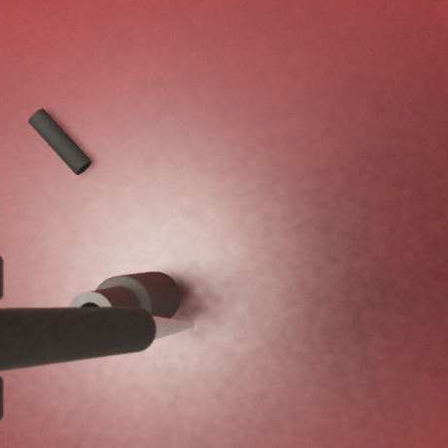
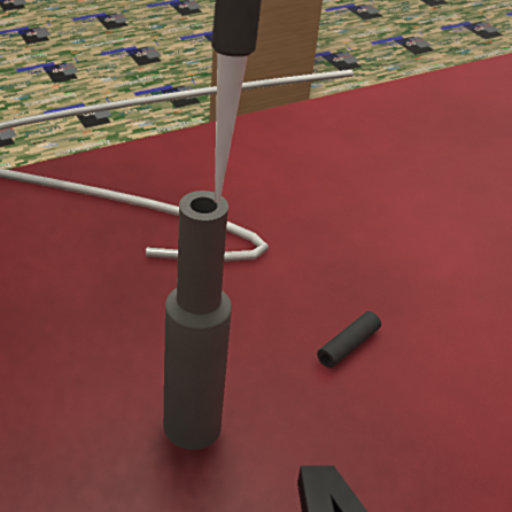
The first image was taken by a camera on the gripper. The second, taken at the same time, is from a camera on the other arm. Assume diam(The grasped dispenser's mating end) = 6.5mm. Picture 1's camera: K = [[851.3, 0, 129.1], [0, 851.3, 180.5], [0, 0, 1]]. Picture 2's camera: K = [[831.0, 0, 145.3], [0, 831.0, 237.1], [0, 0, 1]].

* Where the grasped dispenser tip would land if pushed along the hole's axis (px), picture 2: (211, 284)
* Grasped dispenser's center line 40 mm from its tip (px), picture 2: (235, 31)
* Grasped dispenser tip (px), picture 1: (192, 325)
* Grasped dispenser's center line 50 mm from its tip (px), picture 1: (108, 331)
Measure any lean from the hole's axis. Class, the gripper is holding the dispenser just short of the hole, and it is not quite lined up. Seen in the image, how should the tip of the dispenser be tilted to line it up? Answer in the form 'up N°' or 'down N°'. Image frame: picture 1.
up 3°
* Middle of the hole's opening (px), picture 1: (90, 316)
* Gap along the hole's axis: 26.3 mm
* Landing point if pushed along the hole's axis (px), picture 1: (205, 317)
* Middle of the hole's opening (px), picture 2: (203, 205)
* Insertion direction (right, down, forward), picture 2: [0.00, 0.77, 0.63]
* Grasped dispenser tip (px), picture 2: (217, 201)
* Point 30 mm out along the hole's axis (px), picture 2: (208, 113)
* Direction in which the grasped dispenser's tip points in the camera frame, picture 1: [0.39, 0.13, 0.91]
